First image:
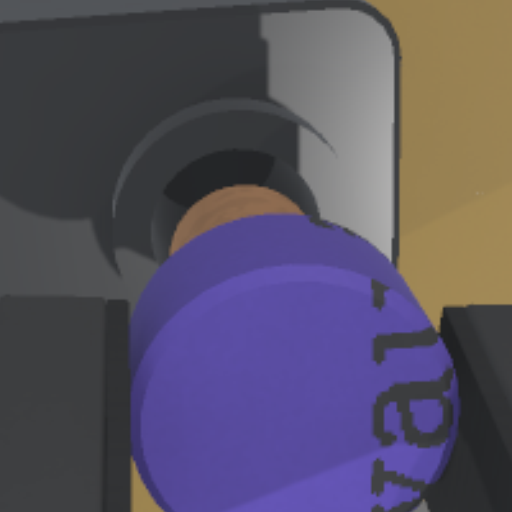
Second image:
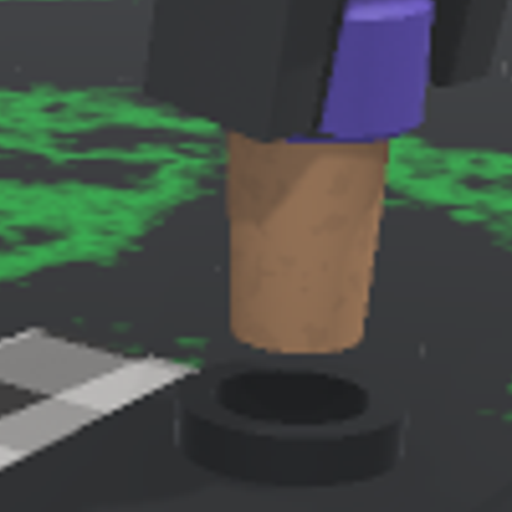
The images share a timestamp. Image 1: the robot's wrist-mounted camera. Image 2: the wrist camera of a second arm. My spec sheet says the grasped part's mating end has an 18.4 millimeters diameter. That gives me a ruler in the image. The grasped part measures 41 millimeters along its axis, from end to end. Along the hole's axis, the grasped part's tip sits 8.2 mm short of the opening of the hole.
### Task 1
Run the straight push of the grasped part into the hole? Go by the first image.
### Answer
Yes. It's lined up and straight, so push it straight in.
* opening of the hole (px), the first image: (235, 231)
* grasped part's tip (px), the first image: (243, 255)
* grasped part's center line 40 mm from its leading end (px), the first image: (293, 421)
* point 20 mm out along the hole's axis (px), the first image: (254, 293)
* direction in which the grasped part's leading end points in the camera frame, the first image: [0.01, -0.36, 0.93]
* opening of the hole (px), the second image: (292, 396)
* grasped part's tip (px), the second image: (296, 332)
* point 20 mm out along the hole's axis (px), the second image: (302, 236)
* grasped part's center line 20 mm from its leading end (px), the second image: (307, 168)
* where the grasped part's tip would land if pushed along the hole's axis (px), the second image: (292, 396)
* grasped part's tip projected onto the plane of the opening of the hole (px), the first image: (236, 232)
